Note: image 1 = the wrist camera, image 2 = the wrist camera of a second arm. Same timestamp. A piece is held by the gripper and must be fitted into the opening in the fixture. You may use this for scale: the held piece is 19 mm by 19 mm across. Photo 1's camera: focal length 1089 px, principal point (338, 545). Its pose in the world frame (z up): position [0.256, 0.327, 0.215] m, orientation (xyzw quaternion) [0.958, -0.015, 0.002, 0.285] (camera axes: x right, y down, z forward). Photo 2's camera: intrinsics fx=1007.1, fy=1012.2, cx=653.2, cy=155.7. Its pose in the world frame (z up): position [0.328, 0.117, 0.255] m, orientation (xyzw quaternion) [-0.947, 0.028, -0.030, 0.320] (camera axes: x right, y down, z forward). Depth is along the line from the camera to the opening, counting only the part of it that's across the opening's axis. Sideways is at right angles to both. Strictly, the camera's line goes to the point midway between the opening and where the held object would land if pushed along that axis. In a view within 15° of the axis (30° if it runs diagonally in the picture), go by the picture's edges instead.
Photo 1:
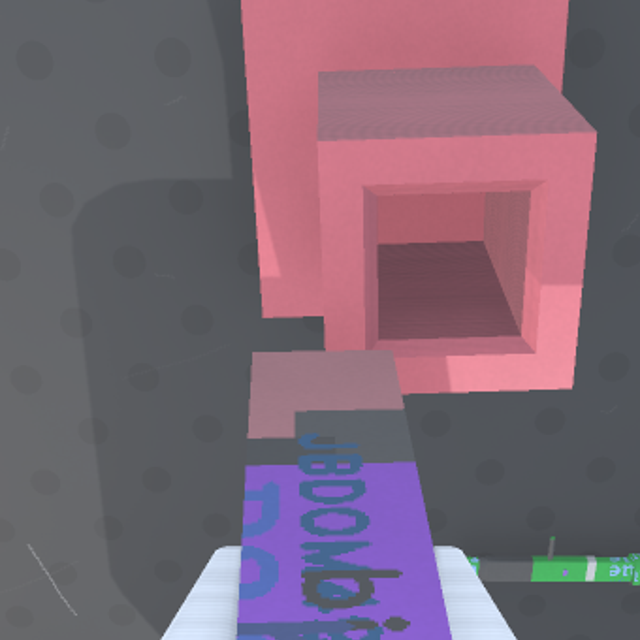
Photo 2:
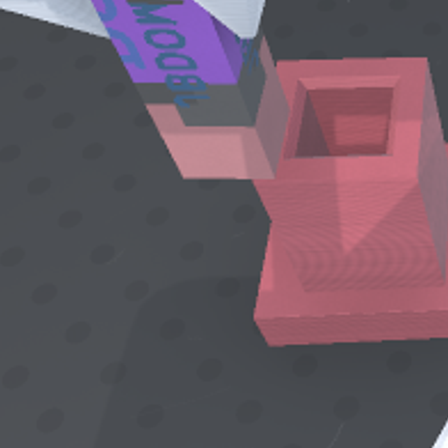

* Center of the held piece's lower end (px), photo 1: (323, 412)
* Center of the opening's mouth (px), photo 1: (453, 273)
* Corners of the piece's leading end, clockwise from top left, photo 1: (252, 351), (392, 348), (388, 470), (258, 472)
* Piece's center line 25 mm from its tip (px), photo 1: (329, 506)
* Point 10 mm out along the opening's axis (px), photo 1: (460, 298)
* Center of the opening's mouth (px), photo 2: (344, 115)
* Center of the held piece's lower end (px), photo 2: (238, 144)
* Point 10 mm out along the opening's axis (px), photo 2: (335, 87)
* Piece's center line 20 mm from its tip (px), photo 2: (213, 84)
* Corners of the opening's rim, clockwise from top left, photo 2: (305, 83), (392, 81), (384, 149), (292, 152)
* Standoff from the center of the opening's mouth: 0.0104 m
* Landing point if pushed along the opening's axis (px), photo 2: (252, 172)
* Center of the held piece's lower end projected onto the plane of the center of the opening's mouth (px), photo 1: (322, 381)
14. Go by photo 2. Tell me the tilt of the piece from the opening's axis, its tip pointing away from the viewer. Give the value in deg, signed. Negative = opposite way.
+1
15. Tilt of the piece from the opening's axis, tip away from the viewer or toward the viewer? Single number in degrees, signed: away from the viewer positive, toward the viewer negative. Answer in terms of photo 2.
+1
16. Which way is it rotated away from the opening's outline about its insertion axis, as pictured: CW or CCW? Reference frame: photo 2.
CW
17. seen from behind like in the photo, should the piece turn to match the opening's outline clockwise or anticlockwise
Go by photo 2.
anticlockwise
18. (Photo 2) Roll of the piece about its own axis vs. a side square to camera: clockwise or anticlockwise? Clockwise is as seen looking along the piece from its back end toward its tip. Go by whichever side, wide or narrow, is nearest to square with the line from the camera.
Clockwise
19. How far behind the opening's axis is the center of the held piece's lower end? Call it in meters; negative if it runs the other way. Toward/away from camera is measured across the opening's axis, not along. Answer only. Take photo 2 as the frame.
-0.0071
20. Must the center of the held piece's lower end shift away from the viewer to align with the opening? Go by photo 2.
Yes
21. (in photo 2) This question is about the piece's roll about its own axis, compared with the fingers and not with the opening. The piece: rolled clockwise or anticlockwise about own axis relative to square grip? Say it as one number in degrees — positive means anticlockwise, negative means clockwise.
0
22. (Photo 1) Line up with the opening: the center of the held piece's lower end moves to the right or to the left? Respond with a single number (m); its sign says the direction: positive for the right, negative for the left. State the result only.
+0.0206
